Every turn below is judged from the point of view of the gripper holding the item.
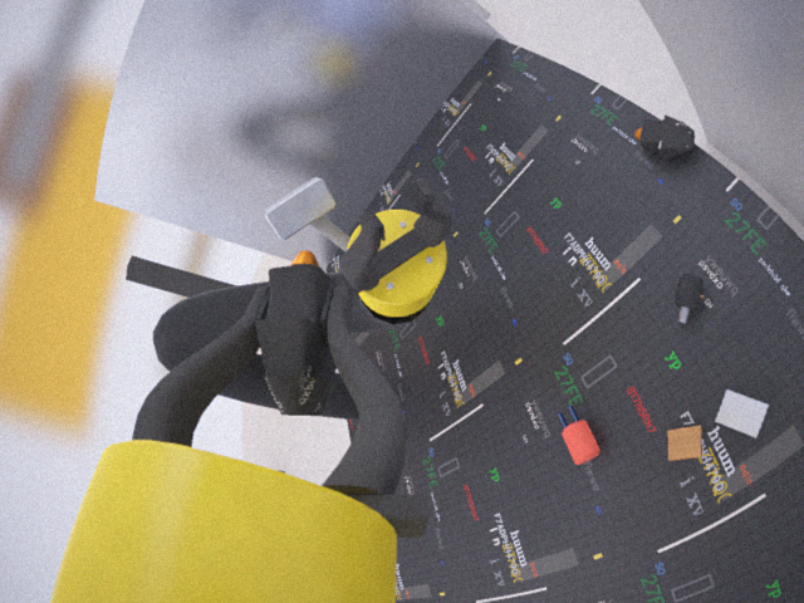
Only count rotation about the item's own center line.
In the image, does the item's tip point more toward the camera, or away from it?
Away
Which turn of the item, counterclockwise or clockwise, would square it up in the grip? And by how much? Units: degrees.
Clockwise, 9°
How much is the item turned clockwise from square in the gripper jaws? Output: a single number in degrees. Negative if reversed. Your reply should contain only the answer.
-9
